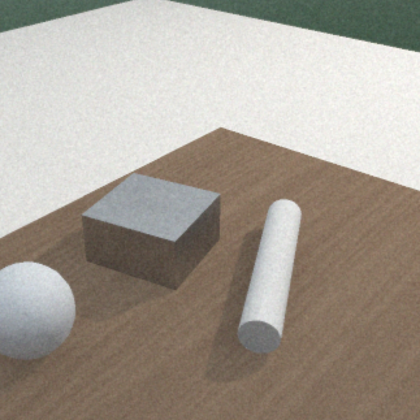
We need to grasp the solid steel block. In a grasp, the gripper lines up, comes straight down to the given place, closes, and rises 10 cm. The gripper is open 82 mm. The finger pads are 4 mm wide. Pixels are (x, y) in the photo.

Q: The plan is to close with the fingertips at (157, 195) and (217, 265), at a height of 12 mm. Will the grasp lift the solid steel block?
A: No
